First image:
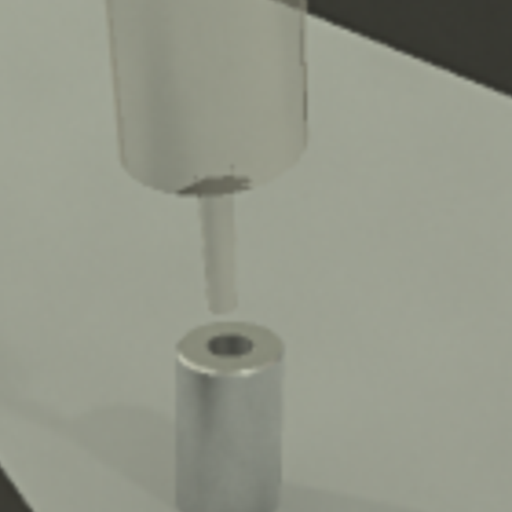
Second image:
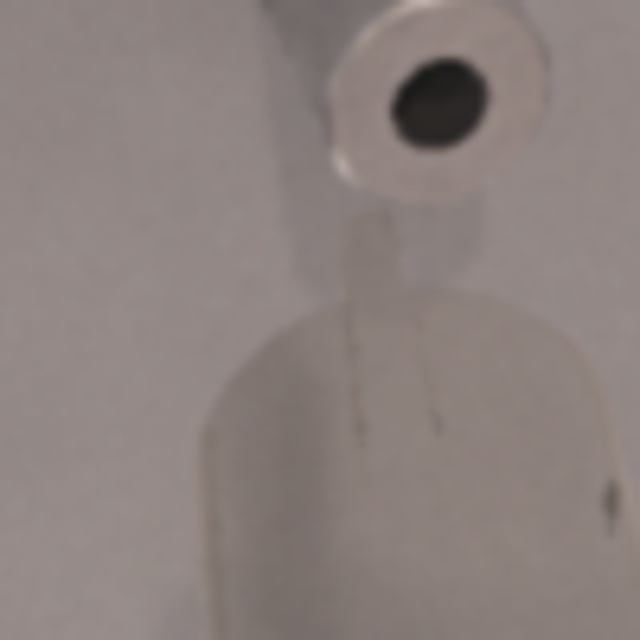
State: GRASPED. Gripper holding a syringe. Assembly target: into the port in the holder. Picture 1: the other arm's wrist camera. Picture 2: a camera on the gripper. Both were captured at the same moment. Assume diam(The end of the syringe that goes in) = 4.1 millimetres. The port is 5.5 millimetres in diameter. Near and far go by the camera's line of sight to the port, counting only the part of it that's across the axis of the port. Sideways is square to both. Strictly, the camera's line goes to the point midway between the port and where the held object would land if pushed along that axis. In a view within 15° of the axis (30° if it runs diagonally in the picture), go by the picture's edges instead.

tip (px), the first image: (222, 306)
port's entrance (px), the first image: (229, 345)
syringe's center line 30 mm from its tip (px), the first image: (208, 65)
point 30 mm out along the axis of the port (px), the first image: (234, 98)
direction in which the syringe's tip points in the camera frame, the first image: [0.14, 0.68, 0.72]
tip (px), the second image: (368, 236)
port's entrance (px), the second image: (440, 105)
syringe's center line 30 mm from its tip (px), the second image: (421, 587)
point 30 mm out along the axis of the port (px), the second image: (599, 405)
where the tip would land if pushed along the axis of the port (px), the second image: (333, 159)
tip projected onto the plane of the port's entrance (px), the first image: (221, 372)

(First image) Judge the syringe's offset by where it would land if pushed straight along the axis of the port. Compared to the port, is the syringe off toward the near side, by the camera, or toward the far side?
Toward the near side, 6.3 mm.

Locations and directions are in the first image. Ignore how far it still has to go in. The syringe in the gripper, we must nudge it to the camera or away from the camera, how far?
Away from the camera, 6.3 mm.

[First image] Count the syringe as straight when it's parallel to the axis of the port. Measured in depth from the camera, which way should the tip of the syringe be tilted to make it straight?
Toward the camera

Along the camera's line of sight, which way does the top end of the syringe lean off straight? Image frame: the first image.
Toward the camera

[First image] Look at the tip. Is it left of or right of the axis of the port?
left

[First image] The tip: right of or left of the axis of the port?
left

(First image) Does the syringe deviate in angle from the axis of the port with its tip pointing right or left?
right

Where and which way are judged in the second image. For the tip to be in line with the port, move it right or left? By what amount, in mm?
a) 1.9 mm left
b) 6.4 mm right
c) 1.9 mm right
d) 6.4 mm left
b

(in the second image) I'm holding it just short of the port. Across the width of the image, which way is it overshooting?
To the left.

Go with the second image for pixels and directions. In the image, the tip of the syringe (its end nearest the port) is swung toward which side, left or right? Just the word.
right

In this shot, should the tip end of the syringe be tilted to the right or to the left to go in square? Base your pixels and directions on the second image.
It should be tilted to the left.
